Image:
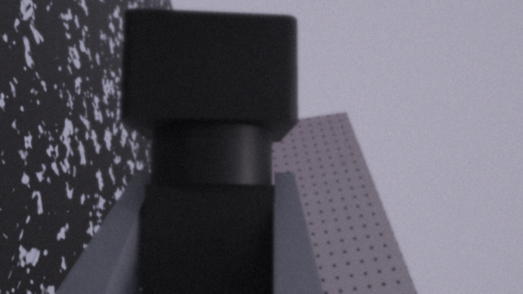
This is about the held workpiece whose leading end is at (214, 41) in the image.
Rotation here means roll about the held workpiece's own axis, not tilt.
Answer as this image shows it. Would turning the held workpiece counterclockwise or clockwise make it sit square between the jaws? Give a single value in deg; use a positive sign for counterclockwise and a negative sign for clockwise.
6.1
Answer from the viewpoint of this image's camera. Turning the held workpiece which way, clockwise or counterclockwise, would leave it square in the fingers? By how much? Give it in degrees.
6.1° counterclockwise
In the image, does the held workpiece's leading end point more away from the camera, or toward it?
away
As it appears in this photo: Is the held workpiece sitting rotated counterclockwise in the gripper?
no
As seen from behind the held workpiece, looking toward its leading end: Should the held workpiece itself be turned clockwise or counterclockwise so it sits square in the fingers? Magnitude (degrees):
6.1° counterclockwise
